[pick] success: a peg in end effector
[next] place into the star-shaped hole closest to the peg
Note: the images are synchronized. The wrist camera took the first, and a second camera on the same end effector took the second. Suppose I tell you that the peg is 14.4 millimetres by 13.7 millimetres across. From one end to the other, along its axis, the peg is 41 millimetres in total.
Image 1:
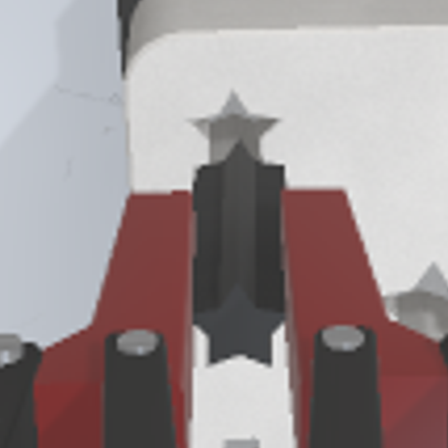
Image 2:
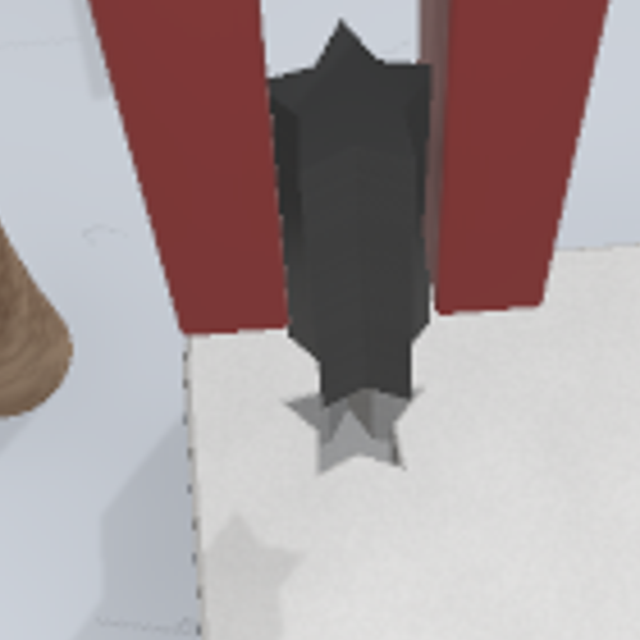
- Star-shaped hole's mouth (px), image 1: x=234, y=134
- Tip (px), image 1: x=240, y=179
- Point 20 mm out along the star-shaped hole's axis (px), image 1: x=235, y=197
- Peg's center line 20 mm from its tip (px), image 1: x=239, y=246
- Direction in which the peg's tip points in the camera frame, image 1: [0.03, -0.46, 0.89]
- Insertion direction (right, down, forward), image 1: [0.01, -0.49, 0.87]
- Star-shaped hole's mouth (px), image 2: x=354, y=415
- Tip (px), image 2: x=361, y=350
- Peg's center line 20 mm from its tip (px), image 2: x=356, y=245
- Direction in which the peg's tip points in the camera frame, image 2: [0.01, 0.34, 0.94]
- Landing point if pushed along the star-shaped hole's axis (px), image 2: x=360, y=411
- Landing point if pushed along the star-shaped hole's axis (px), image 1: x=238, y=132
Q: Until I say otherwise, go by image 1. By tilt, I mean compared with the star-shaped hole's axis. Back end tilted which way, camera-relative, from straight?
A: Toward the camera.
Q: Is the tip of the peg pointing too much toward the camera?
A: No
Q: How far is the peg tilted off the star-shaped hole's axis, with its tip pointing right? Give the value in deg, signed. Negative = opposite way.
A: +1
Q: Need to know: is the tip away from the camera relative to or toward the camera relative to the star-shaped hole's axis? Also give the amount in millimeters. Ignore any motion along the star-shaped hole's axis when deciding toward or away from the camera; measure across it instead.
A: 0.4 mm toward
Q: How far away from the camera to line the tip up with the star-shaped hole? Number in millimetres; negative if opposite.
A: +0.4
